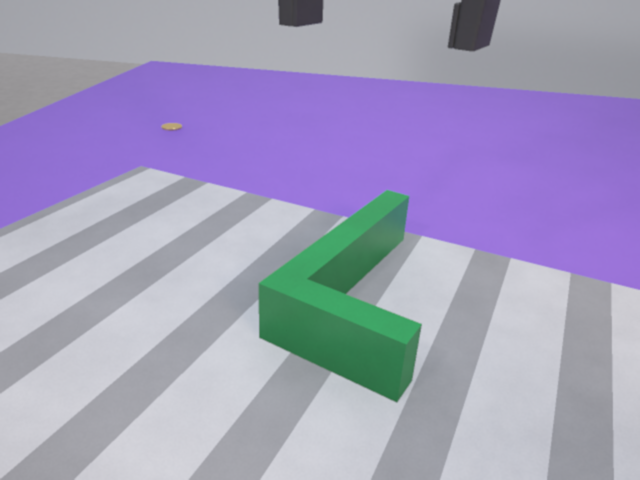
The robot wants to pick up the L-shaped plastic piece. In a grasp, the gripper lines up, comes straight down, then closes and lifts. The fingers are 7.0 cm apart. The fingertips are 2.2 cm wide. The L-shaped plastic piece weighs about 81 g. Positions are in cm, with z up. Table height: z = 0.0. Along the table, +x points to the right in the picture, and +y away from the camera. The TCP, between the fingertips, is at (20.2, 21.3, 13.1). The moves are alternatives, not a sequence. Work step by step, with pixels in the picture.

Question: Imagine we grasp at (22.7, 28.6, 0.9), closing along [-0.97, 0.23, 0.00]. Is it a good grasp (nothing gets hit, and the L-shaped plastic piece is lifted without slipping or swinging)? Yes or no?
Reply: Open fingertips: (335, 208) and (441, 223)
Their height above the table: 0.9 cm
Way in: clear.
The fingers overlap it by 2.2 cm from their tips.
They meet a corner or a slope.
That's too steep for friction to hold.
Answer: No

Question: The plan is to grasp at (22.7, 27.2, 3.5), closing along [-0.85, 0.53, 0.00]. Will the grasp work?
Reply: Open fingertips: (345, 175) and (449, 203)
Their height above the table: 3.5 cm
Way in: clear.
Between the pads: nothing. They close 0.4 cm short of it.
Answer: No.

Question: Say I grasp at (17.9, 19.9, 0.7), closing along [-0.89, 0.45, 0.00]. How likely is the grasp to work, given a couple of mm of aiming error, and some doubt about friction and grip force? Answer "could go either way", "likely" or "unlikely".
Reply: Open fingertips: (256, 271) and (376, 310)
Their height above the table: 0.7 cm
Way in: clear.
The fingers overlap it by 2.4 cm from their tips.
Width at the pads: 1.6 cm
Once gripped, the pads press on it head-on.
Weight: about 81 g
Center of mass: (345, 278), 1.3 cm horizontally from the middle of where it's gripped
The pads can hold that.
Answer: likely

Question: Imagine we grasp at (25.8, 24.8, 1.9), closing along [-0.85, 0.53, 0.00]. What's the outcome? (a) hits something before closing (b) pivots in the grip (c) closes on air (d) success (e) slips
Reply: Open fingertips: (394, 215) and (507, 249)
Their height above the table: 1.9 cm
Way in: a finger hits the L-shaped plastic piece at (401, 193).
Answer: a

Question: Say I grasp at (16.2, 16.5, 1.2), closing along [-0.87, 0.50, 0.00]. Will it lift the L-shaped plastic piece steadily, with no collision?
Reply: Open fingertips: (215, 297) and (343, 350)
Their height above the table: 1.2 cm
Way in: a finger hits the L-shaped plastic piece at (343, 319).
Answer: No.
